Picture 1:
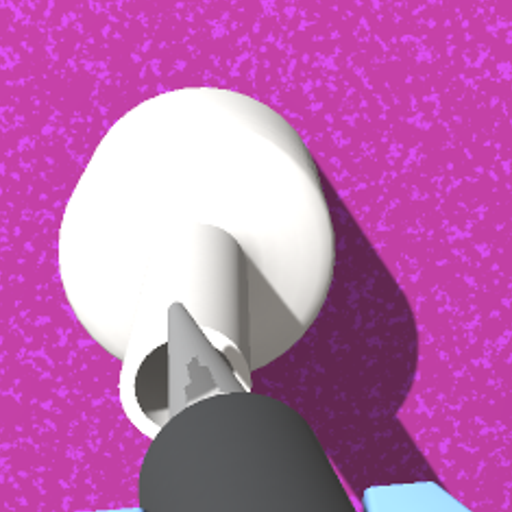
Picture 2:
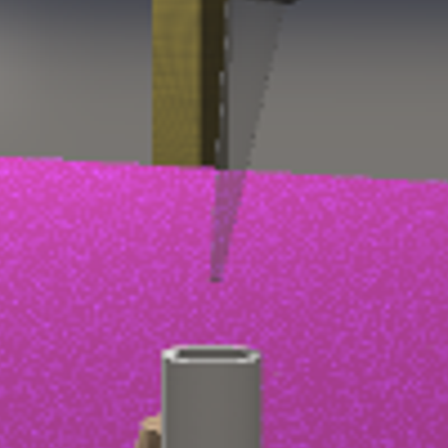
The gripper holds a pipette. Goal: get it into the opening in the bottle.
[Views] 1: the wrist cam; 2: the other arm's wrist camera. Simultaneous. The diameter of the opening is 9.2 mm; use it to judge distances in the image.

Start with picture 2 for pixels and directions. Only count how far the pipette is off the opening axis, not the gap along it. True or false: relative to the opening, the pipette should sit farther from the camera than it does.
False
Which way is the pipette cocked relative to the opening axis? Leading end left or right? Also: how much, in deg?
Left, 8.0°
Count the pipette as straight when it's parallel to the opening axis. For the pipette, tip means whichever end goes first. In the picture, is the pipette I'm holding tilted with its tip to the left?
Yes
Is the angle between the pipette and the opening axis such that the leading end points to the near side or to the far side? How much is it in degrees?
Near side, 2.5°
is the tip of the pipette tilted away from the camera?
no
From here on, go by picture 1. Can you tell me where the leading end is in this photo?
(176, 309)
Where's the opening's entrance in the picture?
(185, 386)
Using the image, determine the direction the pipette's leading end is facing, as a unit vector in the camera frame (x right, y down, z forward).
[-0.26, -0.17, 0.95]
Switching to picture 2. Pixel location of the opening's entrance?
(212, 354)
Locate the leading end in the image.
(214, 281)
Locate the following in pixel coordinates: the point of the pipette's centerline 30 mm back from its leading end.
(251, 34)
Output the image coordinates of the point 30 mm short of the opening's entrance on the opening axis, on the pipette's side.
(213, 96)
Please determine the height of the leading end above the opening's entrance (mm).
7.2 mm
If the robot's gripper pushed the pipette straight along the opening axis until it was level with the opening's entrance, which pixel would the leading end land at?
(214, 339)
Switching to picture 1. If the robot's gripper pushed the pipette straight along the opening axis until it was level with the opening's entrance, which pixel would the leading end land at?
(180, 283)
